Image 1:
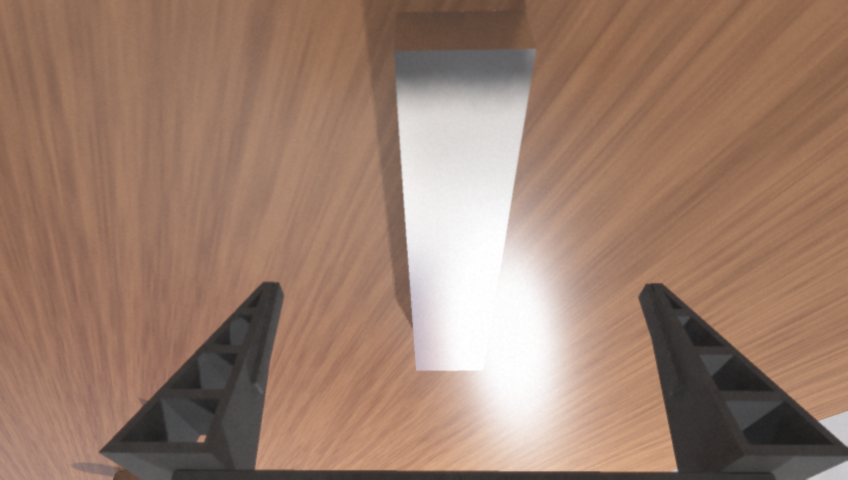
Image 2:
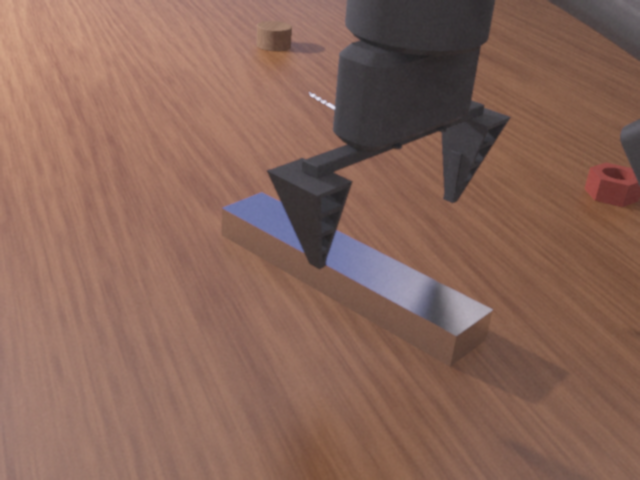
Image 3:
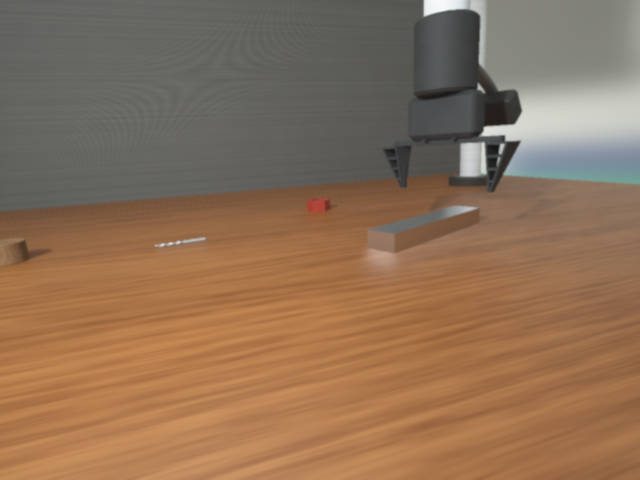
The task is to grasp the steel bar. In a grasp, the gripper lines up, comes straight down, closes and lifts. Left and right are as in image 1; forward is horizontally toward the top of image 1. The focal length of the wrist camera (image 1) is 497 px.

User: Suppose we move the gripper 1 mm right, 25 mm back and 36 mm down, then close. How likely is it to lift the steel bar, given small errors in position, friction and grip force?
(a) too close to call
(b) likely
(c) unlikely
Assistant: b

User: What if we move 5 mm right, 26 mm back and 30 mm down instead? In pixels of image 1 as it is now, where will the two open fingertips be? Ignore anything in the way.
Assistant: (329, 260) and (608, 261)

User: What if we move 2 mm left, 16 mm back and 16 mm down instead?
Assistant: (296, 276) and (605, 277)

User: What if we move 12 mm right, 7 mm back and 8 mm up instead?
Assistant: (326, 327) and (686, 328)

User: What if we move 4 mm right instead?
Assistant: (297, 288) and (656, 289)

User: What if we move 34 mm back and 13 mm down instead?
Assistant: (310, 311) and (598, 312)

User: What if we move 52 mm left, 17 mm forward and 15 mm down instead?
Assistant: (87, 205) and (454, 206)

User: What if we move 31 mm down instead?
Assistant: (300, 208) and (614, 208)
